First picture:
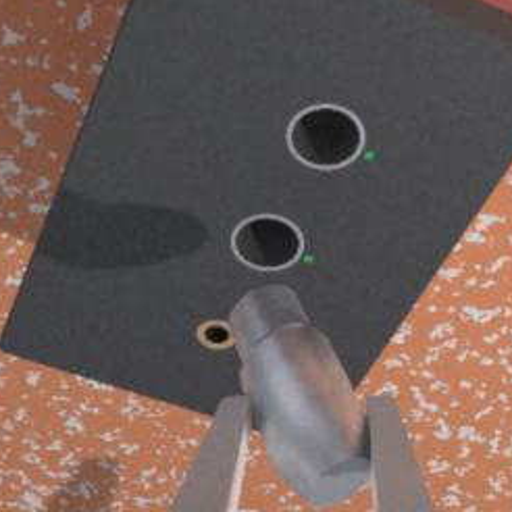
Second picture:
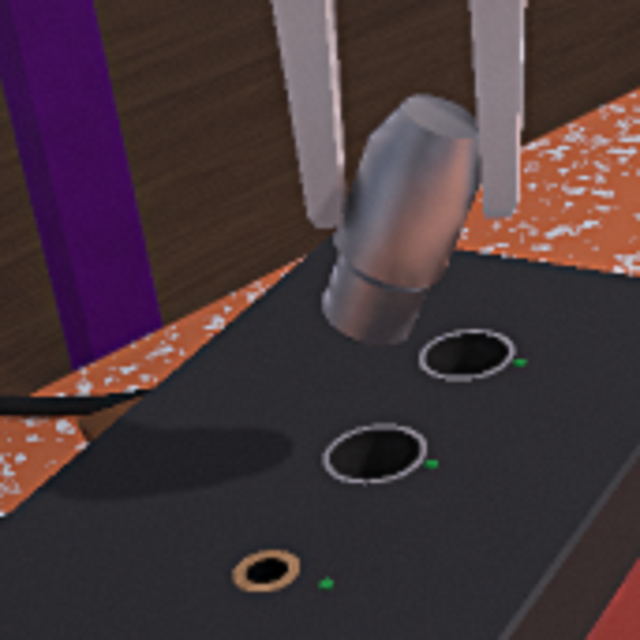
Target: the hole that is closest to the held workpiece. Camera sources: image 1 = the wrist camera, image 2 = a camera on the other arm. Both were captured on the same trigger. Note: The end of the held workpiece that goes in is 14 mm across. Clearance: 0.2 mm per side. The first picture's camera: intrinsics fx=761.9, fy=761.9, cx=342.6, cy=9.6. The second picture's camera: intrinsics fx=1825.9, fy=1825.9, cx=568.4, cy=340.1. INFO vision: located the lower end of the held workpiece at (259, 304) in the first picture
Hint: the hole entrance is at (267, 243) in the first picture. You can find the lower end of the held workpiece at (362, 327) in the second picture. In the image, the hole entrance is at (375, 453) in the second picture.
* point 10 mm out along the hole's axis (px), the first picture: (263, 276)
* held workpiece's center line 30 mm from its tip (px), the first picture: (319, 440)
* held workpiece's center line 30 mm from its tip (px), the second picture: (424, 162)
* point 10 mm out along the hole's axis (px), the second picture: (366, 399)
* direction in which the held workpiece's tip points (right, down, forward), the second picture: [-0.35, 0.78, 0.52]
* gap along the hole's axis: 20.8 mm
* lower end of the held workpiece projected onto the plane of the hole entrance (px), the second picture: (379, 441)
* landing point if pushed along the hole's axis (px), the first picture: (269, 231)
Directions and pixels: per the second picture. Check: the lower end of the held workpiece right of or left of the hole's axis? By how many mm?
right, 1.0 mm
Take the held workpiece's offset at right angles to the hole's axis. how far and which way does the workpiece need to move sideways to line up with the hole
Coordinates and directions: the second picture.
1.0 mm left
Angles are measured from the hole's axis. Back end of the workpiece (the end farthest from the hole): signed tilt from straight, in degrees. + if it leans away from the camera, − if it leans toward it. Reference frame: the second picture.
-8°
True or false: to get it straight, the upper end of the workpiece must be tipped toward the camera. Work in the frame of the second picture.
False
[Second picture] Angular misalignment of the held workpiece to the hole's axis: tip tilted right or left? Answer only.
left
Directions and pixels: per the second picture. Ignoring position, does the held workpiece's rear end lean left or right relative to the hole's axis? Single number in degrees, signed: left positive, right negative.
-24
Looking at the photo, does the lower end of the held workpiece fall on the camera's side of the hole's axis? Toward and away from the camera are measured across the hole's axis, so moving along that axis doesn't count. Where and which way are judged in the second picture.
no
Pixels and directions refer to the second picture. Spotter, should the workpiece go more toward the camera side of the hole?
Yes
